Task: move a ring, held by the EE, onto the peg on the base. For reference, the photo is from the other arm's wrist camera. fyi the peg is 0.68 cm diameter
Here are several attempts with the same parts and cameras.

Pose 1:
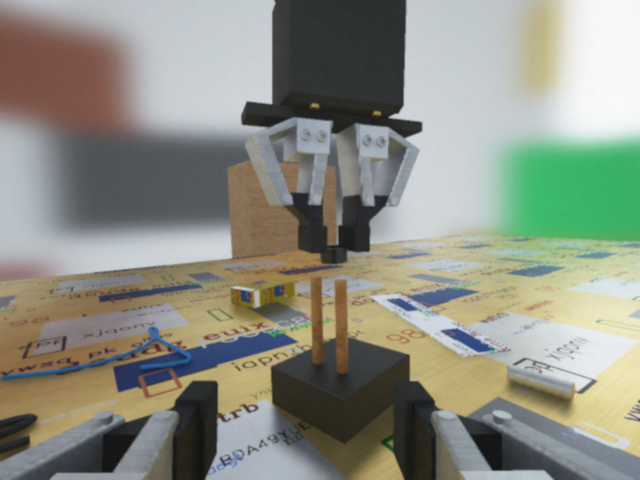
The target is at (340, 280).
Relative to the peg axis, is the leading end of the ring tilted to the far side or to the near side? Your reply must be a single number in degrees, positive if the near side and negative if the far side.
-2
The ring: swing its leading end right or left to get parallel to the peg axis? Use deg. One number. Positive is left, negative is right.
1
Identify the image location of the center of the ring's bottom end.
(334, 261)

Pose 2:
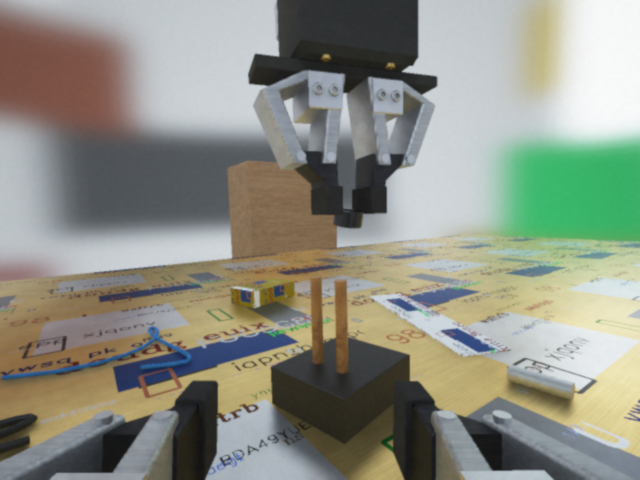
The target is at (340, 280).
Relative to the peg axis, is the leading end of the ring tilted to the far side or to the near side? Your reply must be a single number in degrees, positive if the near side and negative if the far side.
-7
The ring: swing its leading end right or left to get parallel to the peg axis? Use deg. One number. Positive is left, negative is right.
-8
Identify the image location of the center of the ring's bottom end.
(347, 225)

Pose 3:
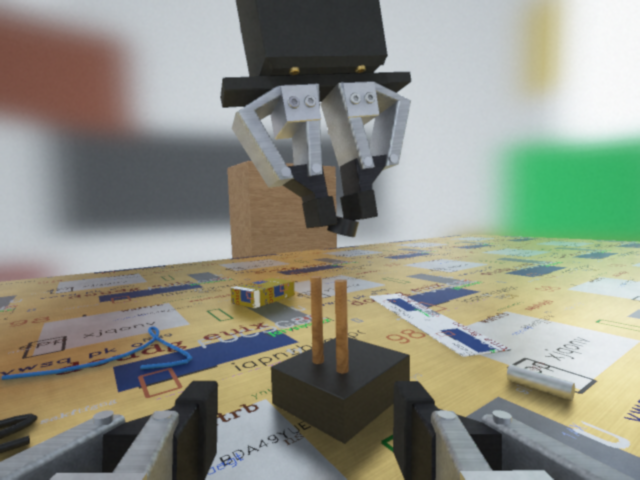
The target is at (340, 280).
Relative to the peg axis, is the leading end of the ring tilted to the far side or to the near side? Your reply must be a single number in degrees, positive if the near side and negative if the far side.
-1
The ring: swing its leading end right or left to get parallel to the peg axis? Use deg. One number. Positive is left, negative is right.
-15
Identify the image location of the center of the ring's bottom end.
(340, 233)

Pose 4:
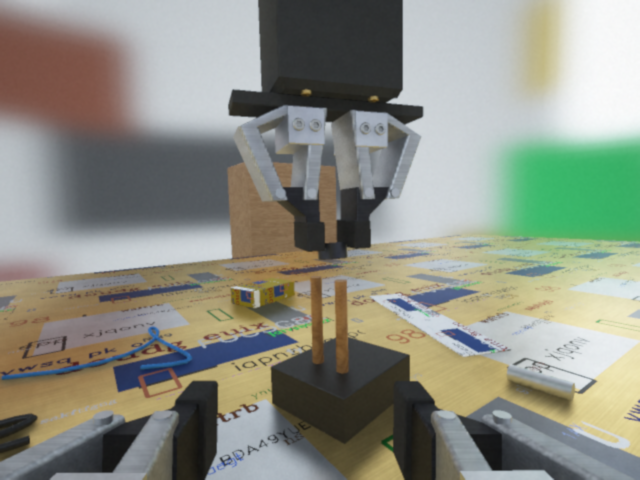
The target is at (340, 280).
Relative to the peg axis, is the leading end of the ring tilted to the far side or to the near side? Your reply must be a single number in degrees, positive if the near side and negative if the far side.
7
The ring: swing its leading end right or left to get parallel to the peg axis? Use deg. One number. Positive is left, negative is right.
3
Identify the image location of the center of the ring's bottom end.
(333, 259)

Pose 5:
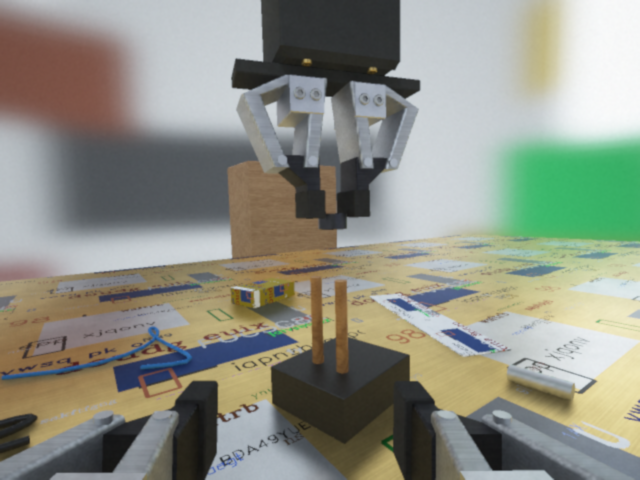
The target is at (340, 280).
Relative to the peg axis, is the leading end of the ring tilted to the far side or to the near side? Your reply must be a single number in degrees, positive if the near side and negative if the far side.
0
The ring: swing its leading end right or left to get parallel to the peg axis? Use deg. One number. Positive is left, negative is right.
0
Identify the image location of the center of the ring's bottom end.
(332, 229)

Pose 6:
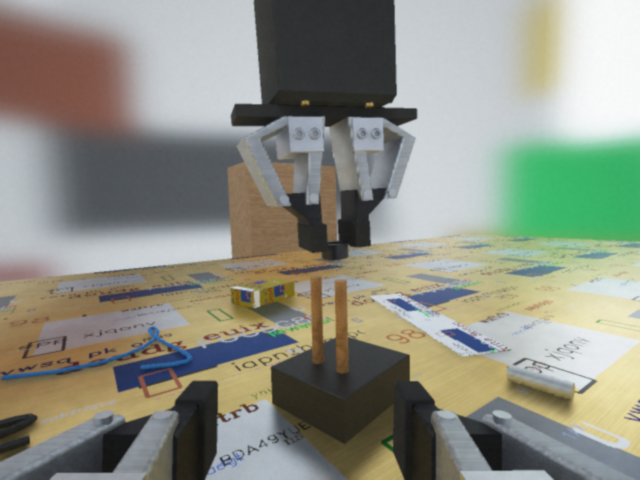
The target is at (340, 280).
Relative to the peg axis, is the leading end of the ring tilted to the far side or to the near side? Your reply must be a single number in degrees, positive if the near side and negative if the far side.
-3
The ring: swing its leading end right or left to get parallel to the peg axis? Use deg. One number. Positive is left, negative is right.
2
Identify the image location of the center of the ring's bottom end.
(335, 257)
